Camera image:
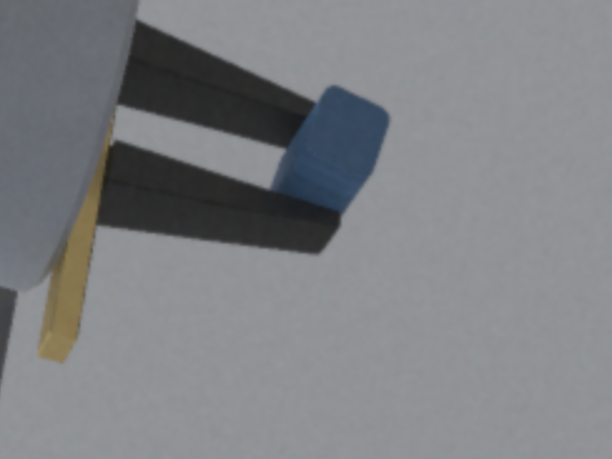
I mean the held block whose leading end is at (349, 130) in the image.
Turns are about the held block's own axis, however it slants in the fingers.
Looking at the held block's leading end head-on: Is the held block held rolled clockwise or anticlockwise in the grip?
Clockwise
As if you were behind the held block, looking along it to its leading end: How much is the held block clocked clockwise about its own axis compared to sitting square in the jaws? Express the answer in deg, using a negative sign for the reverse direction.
-11
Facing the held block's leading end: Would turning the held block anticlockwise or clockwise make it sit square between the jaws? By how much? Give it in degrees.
Anticlockwise, 11 deg
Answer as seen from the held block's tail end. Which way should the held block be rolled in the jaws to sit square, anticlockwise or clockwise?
Clockwise
